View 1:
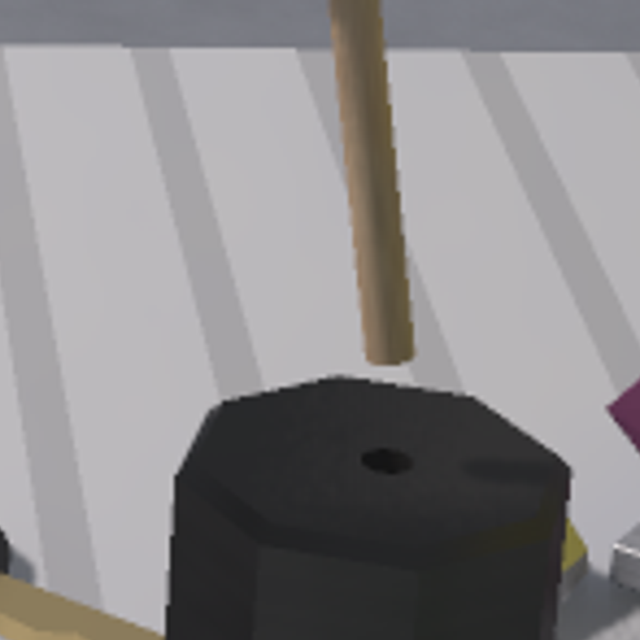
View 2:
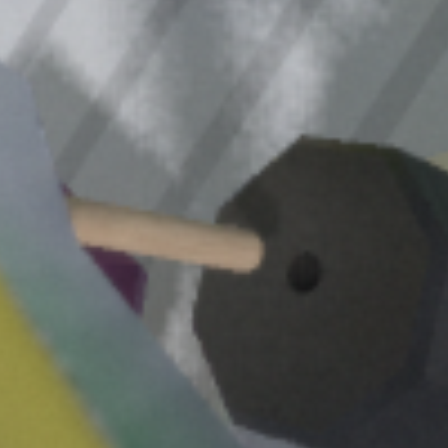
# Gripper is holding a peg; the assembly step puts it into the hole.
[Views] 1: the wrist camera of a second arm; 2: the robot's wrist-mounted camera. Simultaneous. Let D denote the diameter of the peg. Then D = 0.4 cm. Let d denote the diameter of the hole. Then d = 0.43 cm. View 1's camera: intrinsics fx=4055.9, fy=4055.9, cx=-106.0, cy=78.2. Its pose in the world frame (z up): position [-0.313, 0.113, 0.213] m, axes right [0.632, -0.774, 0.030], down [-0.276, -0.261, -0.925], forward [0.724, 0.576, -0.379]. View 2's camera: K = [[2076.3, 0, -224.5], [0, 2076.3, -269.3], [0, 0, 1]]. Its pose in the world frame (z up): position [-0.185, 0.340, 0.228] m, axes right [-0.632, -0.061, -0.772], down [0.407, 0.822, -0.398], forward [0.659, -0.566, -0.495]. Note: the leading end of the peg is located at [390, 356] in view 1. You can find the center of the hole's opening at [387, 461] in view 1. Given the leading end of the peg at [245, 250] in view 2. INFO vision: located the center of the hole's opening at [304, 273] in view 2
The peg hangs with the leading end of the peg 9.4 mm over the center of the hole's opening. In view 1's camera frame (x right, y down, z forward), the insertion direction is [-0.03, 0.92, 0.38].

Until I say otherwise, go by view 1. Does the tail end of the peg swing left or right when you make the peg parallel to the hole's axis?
right
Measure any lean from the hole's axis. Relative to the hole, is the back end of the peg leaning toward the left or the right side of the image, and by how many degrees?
Toward the left side, 10 degrees
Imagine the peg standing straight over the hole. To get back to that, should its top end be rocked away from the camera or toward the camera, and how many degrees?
Toward the camera, 3 degrees.
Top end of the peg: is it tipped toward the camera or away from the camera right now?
away
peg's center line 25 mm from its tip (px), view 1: [360, 60]
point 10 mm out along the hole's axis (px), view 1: [396, 350]
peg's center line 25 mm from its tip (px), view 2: [78, 220]
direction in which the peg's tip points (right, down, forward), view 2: [0.75, 0.26, 0.61]
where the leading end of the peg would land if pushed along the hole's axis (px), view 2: [306, 276]
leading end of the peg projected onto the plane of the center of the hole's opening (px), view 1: [381, 461]
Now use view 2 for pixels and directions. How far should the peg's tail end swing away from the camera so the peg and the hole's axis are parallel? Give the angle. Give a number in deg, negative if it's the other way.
7
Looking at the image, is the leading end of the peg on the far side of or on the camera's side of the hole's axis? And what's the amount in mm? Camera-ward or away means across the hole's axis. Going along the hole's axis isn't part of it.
camera's side, 0.4 mm
